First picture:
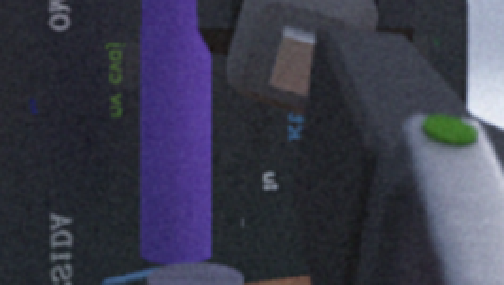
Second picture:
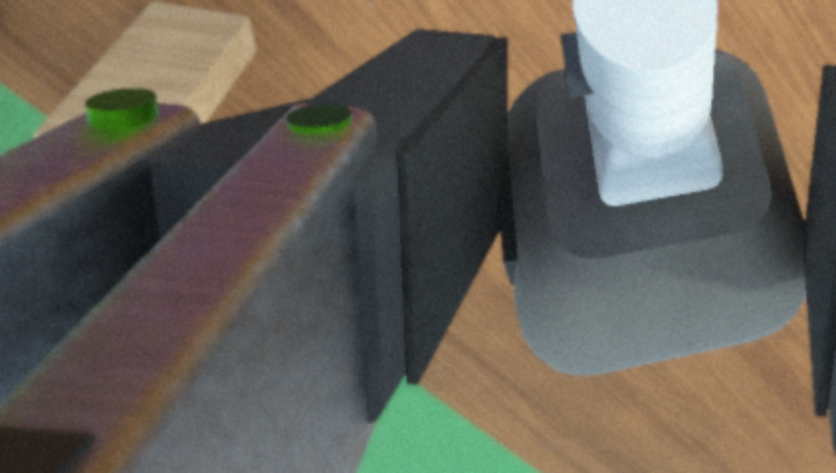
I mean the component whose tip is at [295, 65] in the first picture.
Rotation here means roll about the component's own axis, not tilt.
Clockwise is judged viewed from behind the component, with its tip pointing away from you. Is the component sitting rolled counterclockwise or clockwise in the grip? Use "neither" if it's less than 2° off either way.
Counterclockwise
